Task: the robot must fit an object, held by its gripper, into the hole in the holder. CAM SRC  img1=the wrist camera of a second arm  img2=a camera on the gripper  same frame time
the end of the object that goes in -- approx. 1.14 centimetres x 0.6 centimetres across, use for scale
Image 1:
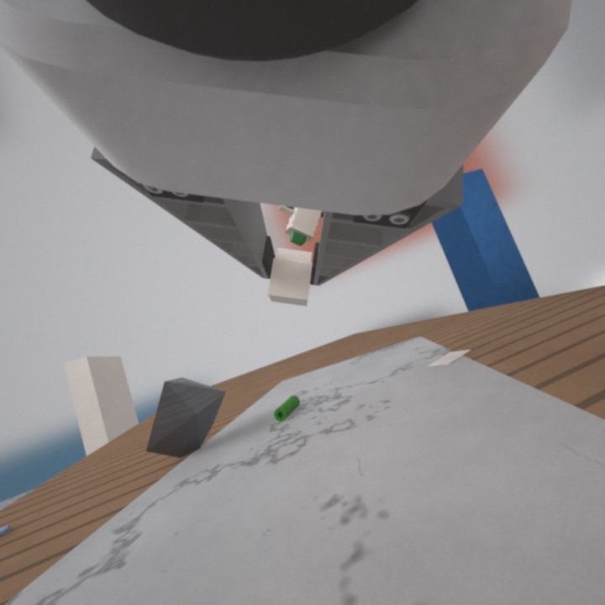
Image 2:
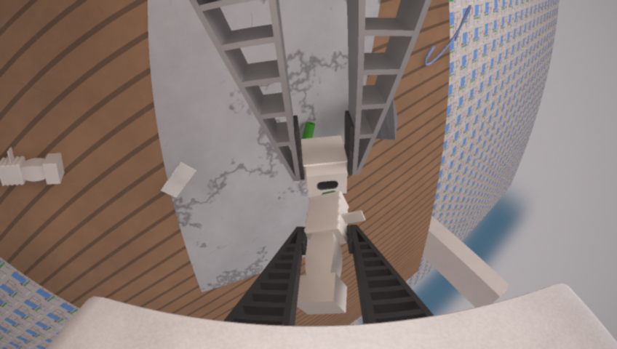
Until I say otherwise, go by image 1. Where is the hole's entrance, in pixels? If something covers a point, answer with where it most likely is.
(295, 254)
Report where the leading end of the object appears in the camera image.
(296, 243)
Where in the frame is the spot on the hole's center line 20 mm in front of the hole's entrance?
(299, 228)
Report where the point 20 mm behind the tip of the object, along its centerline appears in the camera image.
(304, 217)
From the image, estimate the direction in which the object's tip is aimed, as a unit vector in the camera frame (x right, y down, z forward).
[-0.31, 0.94, -0.15]
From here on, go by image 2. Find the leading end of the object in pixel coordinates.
(329, 194)
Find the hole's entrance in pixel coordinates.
(327, 185)
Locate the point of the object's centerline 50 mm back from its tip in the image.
(322, 276)
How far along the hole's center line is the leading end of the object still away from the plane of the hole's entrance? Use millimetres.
7.8 mm
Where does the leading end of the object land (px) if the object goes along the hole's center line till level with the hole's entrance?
(328, 183)
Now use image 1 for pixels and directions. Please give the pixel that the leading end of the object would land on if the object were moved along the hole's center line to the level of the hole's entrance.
(294, 253)
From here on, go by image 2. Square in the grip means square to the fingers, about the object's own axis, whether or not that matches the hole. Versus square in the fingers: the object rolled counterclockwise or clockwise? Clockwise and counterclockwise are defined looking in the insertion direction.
counterclockwise
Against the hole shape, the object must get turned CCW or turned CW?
CW
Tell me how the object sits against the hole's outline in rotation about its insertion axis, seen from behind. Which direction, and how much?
Counterclockwise, 19 degrees
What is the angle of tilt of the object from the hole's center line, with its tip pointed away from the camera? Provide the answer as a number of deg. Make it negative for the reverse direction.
2
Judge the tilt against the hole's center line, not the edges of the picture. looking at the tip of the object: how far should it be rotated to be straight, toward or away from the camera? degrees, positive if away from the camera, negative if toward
-2°
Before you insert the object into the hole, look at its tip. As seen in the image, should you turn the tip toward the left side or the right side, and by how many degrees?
The left side, 10 degrees
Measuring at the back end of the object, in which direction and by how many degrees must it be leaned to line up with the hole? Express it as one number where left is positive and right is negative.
-10°
